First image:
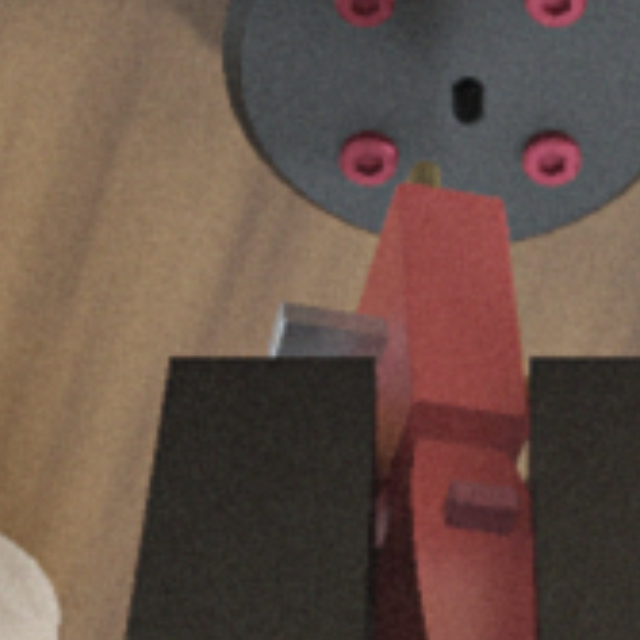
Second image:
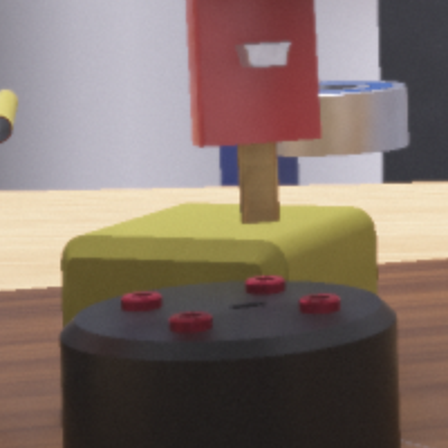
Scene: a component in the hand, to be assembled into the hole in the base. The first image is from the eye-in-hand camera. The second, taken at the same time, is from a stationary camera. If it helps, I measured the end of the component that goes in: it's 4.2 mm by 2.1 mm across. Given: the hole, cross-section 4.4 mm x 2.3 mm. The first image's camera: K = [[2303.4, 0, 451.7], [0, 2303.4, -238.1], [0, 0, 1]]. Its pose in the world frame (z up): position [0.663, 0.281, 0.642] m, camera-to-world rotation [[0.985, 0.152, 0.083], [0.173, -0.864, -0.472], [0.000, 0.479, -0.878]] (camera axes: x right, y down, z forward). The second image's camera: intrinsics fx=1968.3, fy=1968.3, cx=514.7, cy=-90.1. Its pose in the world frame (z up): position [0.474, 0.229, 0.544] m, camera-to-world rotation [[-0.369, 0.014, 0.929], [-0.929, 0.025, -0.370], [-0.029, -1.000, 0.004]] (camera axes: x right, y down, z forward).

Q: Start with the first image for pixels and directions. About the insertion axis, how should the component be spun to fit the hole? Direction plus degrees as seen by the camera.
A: CCW 15.4°
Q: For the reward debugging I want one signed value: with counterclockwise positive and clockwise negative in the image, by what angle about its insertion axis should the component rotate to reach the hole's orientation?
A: 15.4°
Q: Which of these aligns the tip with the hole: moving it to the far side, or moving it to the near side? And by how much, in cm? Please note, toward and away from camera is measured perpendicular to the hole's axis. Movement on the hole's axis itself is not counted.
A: Near side, 0.01 cm
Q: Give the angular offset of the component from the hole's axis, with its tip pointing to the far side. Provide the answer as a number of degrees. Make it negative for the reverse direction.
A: -0.3
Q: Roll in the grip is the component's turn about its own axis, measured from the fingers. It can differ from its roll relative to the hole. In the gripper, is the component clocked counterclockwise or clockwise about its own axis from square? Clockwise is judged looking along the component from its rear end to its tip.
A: Clockwise
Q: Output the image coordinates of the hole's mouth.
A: (467, 102)
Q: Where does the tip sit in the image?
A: (420, 182)
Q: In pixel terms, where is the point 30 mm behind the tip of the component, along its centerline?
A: (447, 505)
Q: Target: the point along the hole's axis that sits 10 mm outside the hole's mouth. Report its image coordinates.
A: (468, 188)
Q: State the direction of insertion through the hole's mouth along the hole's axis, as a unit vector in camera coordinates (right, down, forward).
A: [0.00, -0.48, 0.88]
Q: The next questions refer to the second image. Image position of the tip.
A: (260, 222)
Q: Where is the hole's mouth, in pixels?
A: (249, 304)
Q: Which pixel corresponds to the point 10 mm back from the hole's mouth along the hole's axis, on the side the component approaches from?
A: (246, 212)
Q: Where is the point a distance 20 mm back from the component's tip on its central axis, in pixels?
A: (251, 34)
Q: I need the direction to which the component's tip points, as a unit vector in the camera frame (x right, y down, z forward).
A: [0.06, 1.00, -0.06]
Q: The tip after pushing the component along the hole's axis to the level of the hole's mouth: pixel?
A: (263, 309)
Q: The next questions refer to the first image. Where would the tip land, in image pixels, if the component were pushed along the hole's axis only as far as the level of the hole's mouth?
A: (422, 103)
